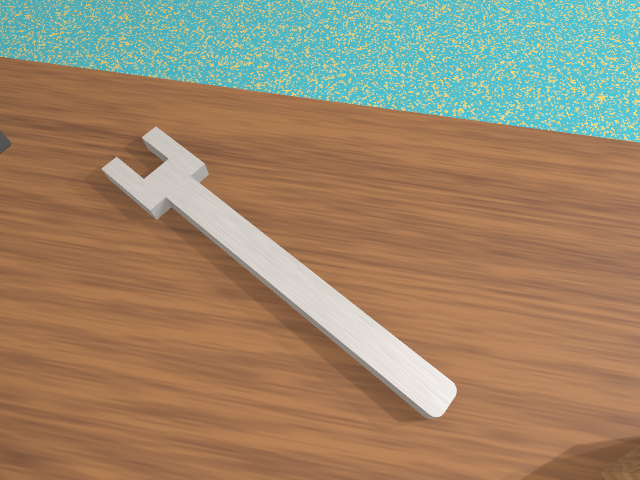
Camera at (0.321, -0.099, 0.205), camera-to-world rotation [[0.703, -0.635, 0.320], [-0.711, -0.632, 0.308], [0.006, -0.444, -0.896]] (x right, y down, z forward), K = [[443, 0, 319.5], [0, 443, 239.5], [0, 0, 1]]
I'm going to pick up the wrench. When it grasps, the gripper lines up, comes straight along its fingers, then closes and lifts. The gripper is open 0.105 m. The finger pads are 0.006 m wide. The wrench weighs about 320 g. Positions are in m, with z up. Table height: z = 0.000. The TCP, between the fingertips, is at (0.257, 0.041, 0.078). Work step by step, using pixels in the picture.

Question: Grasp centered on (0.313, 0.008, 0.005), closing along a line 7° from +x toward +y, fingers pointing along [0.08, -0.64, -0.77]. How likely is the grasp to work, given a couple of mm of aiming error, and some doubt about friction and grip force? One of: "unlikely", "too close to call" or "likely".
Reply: Open fingertips: (52, 387) and (220, 218)
Their height above the table: 0.005 m
Way in: a finger hits the wrench at (210, 206).
Answer: unlikely
